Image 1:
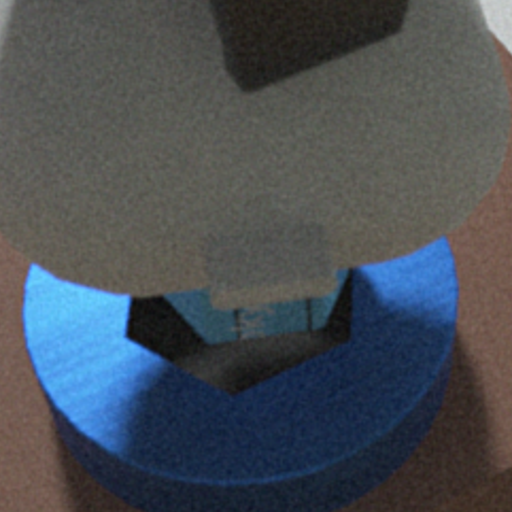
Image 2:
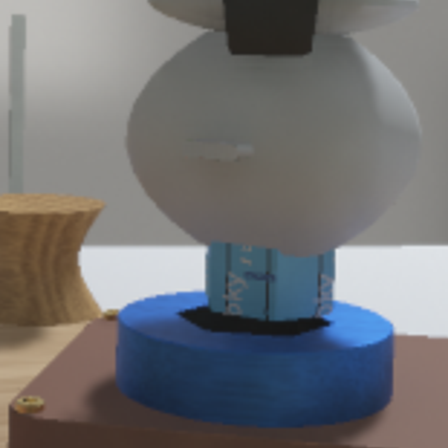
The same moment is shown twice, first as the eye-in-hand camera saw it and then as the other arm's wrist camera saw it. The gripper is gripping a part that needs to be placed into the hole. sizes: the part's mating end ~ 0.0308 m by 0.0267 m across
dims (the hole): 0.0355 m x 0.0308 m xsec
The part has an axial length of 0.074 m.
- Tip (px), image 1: (253, 259)
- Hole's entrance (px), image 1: (241, 284)
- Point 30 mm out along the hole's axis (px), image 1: (223, 140)
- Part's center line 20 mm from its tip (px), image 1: (244, 165)
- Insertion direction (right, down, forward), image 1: [0.00, 0.59, 0.81]
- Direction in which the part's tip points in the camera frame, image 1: [-0.01, 0.59, 0.81]
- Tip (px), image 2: (266, 305)
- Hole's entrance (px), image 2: (254, 318)
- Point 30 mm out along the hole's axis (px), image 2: (258, 182)
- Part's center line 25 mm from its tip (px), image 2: (271, 192)
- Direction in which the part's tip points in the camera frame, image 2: [-0.03, 1.00, 0.07]
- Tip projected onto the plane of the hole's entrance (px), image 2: (266, 317)
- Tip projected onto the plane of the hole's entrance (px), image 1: (254, 270)
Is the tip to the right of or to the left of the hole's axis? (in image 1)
Right
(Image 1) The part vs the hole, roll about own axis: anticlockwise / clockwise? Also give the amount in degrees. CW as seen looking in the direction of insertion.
19° clockwise
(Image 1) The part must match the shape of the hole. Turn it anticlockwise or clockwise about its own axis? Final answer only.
Anticlockwise
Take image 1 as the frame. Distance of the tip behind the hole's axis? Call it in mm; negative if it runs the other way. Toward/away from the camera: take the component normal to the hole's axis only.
2.1
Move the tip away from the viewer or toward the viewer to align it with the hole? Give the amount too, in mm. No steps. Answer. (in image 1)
2.1 mm toward
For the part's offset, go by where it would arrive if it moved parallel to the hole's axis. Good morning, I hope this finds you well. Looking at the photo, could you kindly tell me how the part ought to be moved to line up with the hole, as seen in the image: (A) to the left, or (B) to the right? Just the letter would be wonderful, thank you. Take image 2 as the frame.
A
